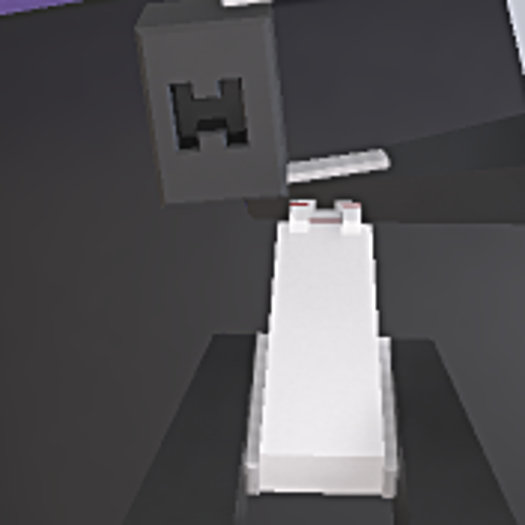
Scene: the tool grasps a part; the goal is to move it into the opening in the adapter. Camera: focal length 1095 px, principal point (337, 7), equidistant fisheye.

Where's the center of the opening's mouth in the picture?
(207, 116)

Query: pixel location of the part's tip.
(324, 219)

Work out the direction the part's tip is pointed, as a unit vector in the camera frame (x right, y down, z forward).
[0.00, -0.35, 0.94]

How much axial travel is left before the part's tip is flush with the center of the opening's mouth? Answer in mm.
7.1 mm

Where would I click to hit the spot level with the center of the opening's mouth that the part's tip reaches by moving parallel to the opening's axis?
(323, 201)

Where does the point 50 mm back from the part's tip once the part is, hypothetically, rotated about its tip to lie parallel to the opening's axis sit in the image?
(337, 397)

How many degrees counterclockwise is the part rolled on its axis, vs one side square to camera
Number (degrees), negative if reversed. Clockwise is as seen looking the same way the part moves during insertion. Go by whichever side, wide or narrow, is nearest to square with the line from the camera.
-1.0

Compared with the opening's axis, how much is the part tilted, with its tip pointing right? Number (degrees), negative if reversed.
+1.8

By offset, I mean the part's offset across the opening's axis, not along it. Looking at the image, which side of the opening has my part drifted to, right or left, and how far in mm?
Right, 20.1 mm

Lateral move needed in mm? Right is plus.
-20.1 mm

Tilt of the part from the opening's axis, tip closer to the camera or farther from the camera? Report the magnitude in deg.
closer, 5.0 degrees

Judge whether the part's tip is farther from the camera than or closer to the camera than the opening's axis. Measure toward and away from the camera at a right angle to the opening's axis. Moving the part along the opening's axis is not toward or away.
farther

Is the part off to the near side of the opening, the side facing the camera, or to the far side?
far

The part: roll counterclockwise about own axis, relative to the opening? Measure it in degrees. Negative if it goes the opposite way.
-6.5

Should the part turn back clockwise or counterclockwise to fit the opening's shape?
counterclockwise
